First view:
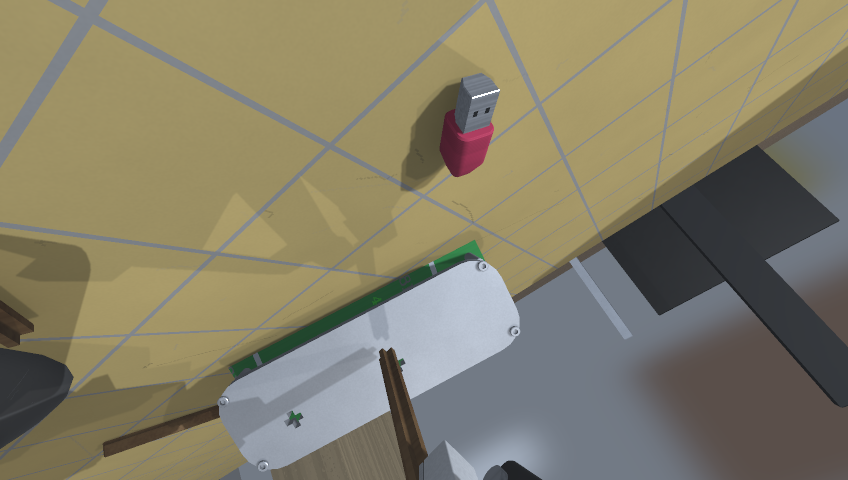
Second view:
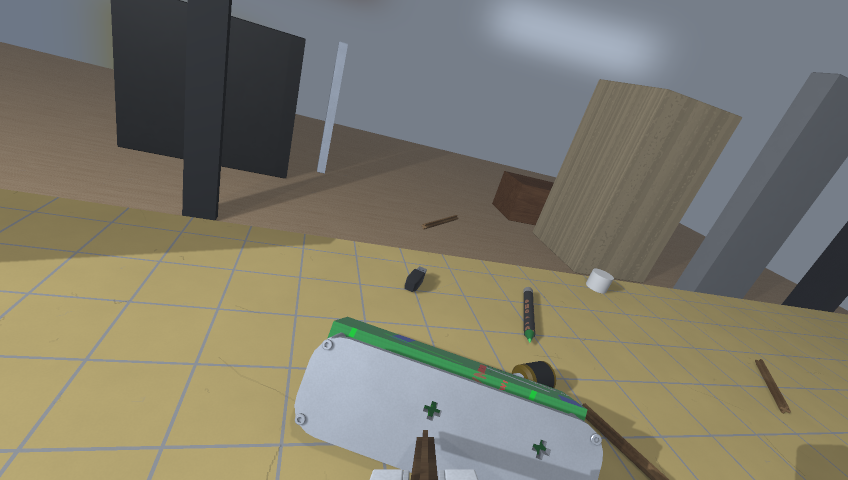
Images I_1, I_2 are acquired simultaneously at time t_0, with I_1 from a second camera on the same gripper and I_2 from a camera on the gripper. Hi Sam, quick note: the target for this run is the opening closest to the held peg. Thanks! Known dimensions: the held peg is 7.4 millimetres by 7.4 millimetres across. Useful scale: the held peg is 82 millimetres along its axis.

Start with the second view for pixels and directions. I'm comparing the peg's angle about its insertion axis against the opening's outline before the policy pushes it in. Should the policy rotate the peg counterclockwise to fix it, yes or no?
No.

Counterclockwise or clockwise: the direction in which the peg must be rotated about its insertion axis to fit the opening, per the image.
clockwise

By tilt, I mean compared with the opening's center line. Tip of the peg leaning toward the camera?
No

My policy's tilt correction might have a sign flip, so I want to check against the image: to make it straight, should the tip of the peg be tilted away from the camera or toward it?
The tip should be tilted toward the camera.

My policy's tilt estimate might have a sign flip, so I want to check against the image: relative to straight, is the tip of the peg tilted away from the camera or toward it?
The tip is tilted away from the camera.

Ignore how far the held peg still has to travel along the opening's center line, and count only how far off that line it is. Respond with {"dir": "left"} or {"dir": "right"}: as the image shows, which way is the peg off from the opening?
{"dir": "left"}

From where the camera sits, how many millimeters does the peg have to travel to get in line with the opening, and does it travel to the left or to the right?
3.4 mm, to the right

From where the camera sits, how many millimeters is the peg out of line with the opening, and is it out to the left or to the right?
3.4 mm, to the left

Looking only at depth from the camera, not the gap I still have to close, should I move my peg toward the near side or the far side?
Toward the near side.

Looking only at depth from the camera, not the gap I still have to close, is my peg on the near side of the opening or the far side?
It's on the far side.

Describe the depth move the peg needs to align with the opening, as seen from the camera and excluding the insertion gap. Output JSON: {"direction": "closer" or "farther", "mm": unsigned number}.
{"direction": "closer", "mm": 9.0}
